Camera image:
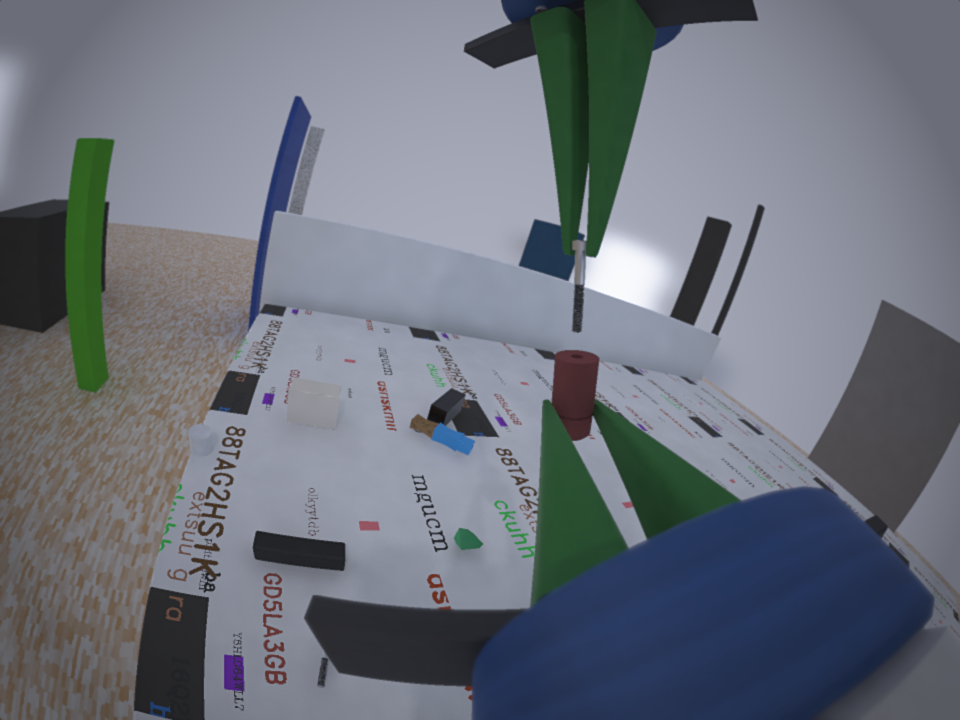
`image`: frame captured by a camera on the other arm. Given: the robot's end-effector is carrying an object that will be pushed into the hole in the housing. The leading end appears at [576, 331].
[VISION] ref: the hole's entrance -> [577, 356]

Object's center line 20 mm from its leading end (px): [579, 275]
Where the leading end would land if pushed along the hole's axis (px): [574, 357]
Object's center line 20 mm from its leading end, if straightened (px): [579, 275]

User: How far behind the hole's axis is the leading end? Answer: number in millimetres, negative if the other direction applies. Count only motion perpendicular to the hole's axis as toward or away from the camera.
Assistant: -1.8

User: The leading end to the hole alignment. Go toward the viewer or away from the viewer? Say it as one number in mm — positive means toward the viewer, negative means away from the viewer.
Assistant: -1.8

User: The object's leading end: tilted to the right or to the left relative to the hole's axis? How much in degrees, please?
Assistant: 0°

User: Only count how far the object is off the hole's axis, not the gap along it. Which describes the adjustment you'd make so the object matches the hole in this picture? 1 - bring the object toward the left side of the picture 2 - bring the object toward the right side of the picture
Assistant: 2
